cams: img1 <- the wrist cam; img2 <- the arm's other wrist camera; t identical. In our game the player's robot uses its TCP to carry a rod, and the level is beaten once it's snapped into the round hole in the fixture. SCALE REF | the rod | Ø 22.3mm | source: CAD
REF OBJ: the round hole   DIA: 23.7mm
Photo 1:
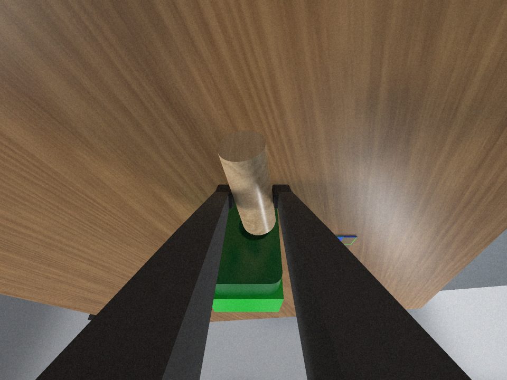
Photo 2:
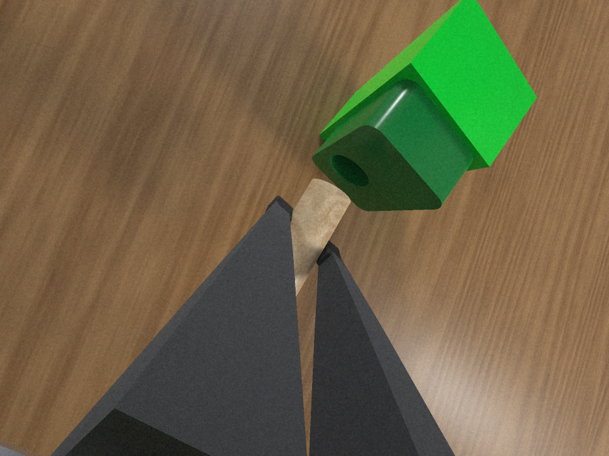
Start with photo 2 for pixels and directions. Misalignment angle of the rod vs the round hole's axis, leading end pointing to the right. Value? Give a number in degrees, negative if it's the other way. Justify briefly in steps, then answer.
Leading end at (330, 191)
30 mm back along its center line: (300, 243)
If it were straight, that would be at (293, 238)
The difference has a component of 8.6 px to the right
At about 2.08 px/mm, that's 8.6 / 2.08 = 4.1 mm
Its tail end leans asin(4.1 / 30) = 8° that way, so its leading end points to the left
Final answer: -8
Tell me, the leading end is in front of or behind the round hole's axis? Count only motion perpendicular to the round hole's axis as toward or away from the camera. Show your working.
Photo 2: leading end at (330, 191), round hole at (348, 172)
Photo 1: leading end at (259, 220), round hole at (254, 225)
Let g be the gap along the axis, d the offset away from photo 2's camera, and s the offset to the right in photo 2
s ≈ -1.0 mm
In photo 2 it looks 12.7 mm out along the axis: 0.91 g + 0.42 d = 12.7
In photo 1 it looks 3.3 mm out along the axis: 0.51 g + 0.83 d - 0.24 s = 3.3
Solving: g = 17.1 mm, d = -6.8 mm
Final answer: In front
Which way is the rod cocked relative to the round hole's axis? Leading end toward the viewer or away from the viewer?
Toward
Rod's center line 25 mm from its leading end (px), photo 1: (253, 197)
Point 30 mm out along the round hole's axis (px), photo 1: (254, 201)
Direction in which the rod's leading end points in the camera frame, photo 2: [0.51, -0.85, 0.12]
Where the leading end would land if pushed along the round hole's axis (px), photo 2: (351, 166)
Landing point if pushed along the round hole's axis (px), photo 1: (258, 232)
